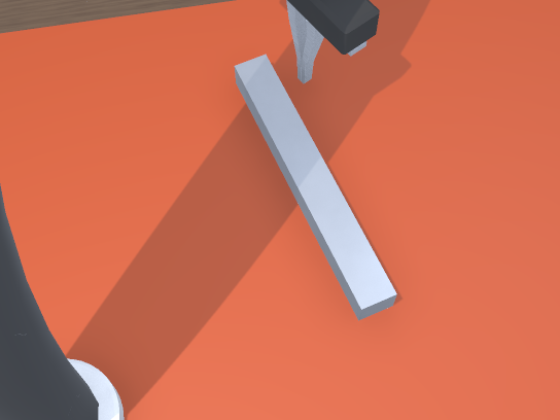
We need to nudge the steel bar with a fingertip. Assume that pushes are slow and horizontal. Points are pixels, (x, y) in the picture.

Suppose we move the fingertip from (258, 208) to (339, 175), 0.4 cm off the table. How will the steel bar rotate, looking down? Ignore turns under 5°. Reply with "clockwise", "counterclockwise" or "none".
counterclockwise
